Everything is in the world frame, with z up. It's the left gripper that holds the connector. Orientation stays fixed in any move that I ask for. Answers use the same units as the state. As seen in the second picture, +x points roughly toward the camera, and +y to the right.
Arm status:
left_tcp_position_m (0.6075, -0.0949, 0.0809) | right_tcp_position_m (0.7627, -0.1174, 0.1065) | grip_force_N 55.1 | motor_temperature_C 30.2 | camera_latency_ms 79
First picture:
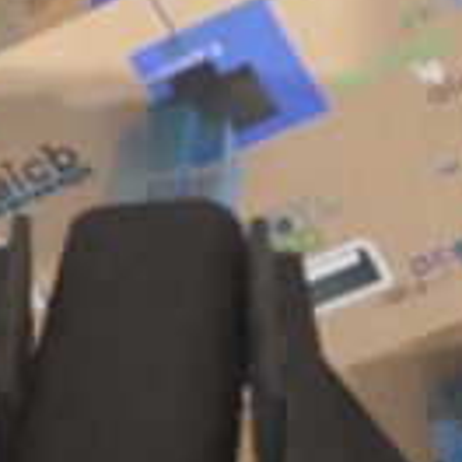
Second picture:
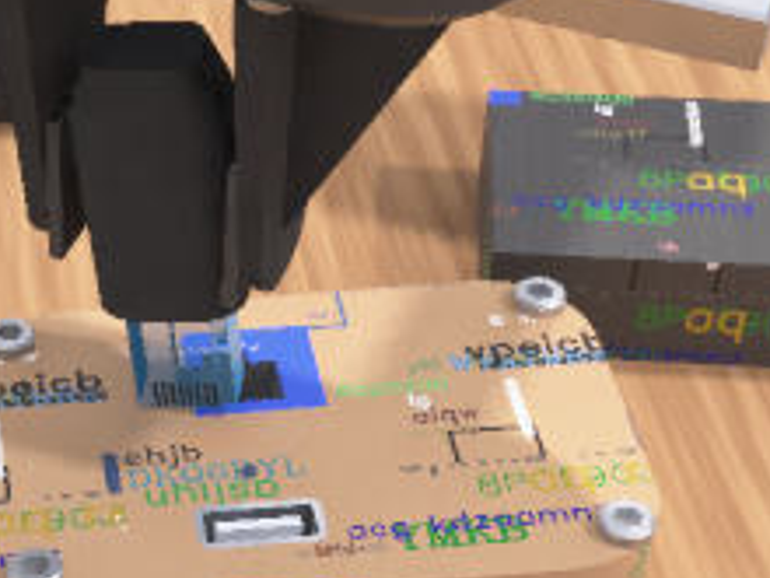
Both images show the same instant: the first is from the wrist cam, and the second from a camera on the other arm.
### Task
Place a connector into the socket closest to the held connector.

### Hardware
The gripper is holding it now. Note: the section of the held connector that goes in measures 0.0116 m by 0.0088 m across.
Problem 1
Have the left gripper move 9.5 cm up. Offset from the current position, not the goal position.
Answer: (0.0000, 0.0000, 0.0950)
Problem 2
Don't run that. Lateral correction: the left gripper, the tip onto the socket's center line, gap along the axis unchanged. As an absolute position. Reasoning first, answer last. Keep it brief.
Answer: Now at (0.6075, -0.0949, 0.0809)
Move by (-0.0019, 0.0048, 0.0000)
x: 0.6075 - 0.0019 = 0.6056
y: -0.0949 + 0.0048 = -0.0901
z: 0.0809 + 0.0000 = 0.0809
Final answer: (0.6056, -0.0901, 0.0809)
